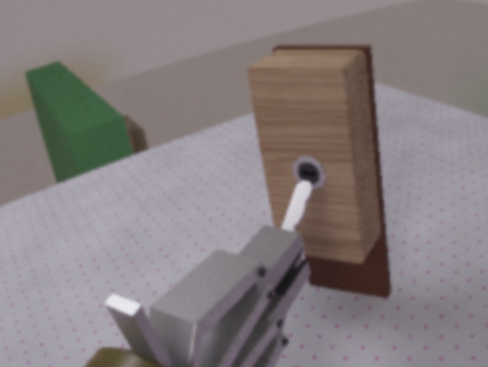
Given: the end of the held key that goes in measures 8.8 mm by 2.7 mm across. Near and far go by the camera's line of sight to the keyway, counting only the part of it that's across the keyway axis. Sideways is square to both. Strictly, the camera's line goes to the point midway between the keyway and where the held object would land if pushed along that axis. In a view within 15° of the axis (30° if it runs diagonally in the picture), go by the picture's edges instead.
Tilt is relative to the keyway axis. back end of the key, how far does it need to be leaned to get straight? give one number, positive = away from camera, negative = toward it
-23°
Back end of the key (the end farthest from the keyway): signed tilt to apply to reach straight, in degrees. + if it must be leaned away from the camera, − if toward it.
-23°
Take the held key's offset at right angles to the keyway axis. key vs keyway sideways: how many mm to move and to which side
3 mm, left
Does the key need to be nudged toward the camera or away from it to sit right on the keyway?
Away from it
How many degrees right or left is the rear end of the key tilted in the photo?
21° right.
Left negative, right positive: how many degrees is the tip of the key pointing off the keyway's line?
-21°
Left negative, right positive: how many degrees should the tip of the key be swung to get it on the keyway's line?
21°
